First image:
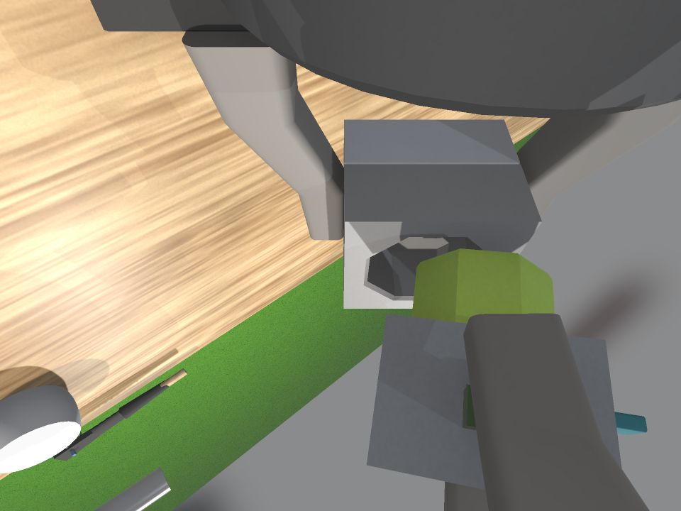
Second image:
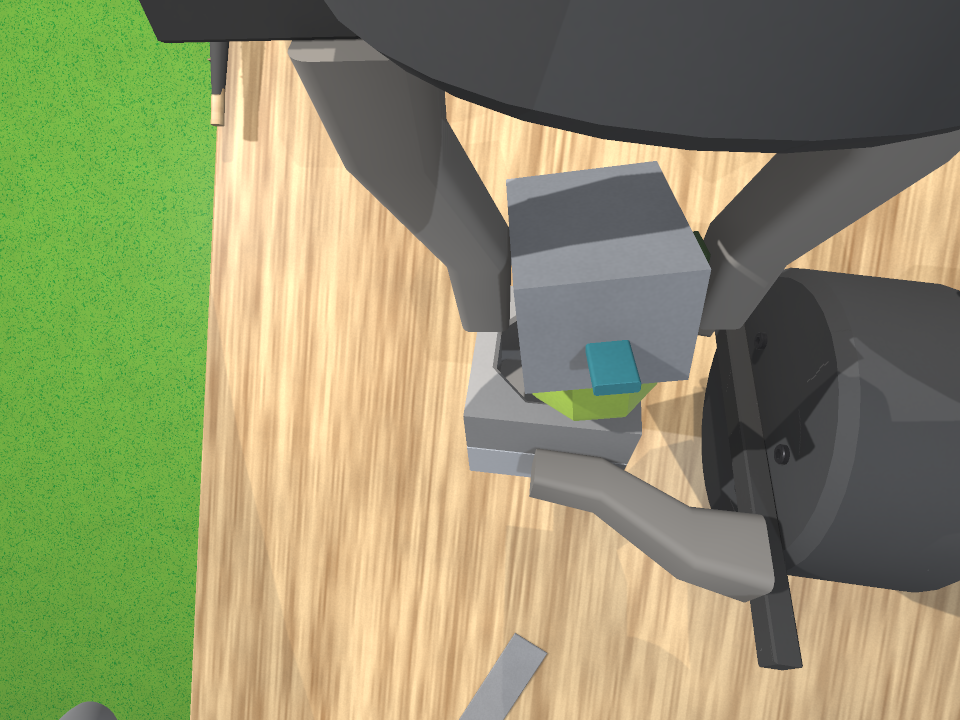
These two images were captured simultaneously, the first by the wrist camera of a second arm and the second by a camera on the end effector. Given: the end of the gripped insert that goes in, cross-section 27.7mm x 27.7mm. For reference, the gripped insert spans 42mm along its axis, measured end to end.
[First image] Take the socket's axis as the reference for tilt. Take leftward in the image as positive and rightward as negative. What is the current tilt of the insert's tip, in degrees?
-12.0°
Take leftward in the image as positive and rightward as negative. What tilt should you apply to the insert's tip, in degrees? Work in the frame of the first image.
12.0°
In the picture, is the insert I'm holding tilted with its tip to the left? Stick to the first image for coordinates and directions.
No
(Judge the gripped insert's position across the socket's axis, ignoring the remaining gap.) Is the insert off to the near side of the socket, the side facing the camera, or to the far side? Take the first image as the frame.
near
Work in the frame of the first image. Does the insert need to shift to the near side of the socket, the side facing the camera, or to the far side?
far
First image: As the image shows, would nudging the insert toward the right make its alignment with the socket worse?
Yes
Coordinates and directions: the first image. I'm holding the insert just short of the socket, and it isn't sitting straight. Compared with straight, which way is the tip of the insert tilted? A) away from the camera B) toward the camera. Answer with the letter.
B
